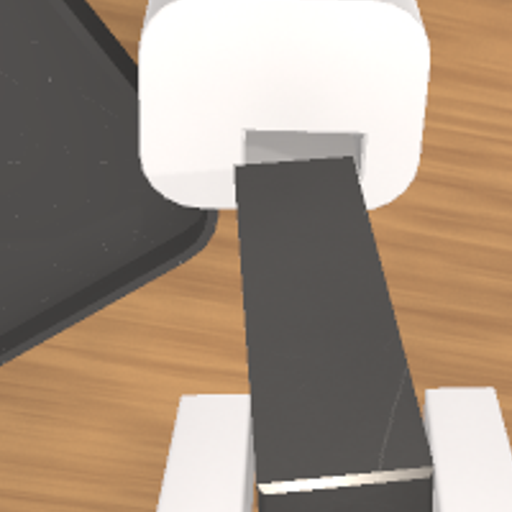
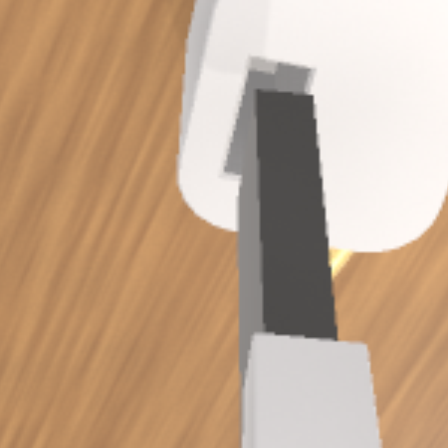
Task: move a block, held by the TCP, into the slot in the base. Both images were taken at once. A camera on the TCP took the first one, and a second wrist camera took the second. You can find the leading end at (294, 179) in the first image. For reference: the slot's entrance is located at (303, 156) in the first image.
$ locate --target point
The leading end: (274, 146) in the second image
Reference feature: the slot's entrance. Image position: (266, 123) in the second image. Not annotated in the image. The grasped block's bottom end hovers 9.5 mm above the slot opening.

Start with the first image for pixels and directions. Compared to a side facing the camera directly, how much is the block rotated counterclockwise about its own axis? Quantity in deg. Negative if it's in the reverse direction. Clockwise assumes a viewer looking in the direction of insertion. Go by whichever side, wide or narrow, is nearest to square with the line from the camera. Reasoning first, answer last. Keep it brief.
Across its leading end, its midline runs from (239, 183) to (348, 175)
Square to the camera, that would run from (240, 188) to (347, 170)
So it's rolled about 6° clockwise
Answer: -6
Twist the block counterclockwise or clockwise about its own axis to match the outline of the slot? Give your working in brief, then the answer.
Across its leading end, its midline runs from (239, 183) to (348, 175)
Matched to the slot, that would run from (239, 179) to (348, 178)
So it's rolled about 5° counterclockwise
Answer: clockwise
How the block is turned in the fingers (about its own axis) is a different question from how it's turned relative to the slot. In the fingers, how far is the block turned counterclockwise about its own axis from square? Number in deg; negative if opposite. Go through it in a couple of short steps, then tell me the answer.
Across its leading end, its midline runs from (239, 183) to (348, 175)
Square in the fingers, that would run from (239, 183) to (348, 175)
So it's rolled about 0°
Answer: 0
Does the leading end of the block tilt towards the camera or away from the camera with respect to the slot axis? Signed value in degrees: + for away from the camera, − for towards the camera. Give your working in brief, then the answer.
If it were straight, the block would be seen about 32° from end-on
It's seen about 31° from end-on
Its back end leans 32 - 31 = 1° towards the camera, so its leading end points away from the camera
Answer: 1
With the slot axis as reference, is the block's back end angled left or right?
right
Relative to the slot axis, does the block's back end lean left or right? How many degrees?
3° right
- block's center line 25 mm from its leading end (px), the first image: (306, 256)
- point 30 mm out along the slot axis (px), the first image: (309, 247)
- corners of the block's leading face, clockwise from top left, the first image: (238, 166), (347, 158), (348, 191), (240, 200)
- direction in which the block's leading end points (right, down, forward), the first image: [-0.11, -0.41, 0.90]
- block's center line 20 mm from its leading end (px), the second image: (278, 229)
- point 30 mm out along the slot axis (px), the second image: (269, 236)
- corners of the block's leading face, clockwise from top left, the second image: (259, 91), (306, 95), (287, 198), (243, 194)
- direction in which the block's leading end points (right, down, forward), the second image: [-0.03, -0.54, 0.84]
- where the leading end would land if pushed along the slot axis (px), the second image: (272, 113)
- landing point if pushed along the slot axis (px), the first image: (292, 153)
